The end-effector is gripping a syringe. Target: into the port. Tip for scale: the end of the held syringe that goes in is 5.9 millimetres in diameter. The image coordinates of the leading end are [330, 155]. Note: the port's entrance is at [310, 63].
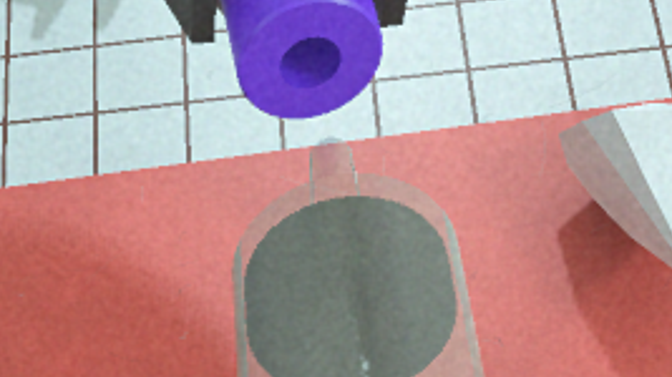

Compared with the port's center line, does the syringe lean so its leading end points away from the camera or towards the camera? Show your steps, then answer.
Leading end at [330, 155]
30 mm back along its center line: [353, 341]
If it were straight, that would be at [383, 372]
The difference has a component of 32.9 px towards the camera
At about 6.03 px/mm, that's 32.9 / 6.03 = 5.5 mm
Its back end leans asin(5.5 / 30) = 11° that way, so its leading end points away from the camera
=> Away

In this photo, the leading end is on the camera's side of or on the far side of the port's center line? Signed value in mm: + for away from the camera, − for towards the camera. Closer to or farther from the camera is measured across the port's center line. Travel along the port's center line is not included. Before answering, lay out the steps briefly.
Leading end at [330, 155], port at [310, 63]
Gap along the axis ≈ 12.0 mm
Pushed straight in, it lands at [311, 79]
Its miss has a component of 15.5 px away from the camera
Scale that way ≈ 6.9 px/mm
Offset = 15.5 / 6.9 = 2.2 mm
=> 2.2
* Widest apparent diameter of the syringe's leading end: 43 px
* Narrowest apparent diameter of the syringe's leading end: 36 px
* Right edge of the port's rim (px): [340, 53]
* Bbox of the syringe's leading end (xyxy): [309, 137, 351, 173]
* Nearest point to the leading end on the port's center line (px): [329, 140]
